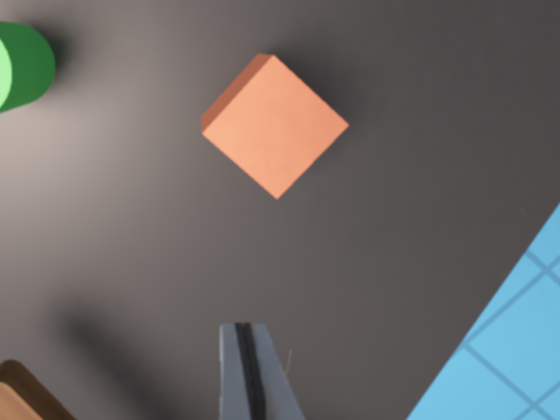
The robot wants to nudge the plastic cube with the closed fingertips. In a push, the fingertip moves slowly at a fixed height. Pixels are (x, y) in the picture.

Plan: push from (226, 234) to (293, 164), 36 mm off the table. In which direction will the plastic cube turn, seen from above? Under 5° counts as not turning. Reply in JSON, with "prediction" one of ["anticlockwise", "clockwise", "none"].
{"prediction": "anticlockwise"}
